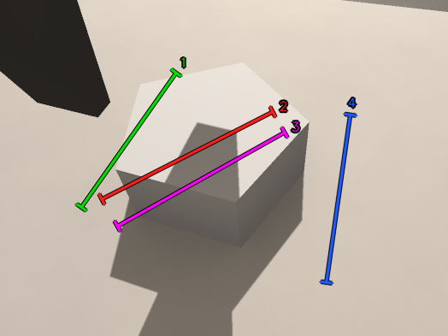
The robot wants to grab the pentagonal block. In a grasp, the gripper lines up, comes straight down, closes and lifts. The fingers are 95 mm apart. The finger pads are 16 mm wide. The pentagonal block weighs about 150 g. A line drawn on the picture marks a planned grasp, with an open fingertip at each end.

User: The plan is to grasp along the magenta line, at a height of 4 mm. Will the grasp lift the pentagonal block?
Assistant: Yes.
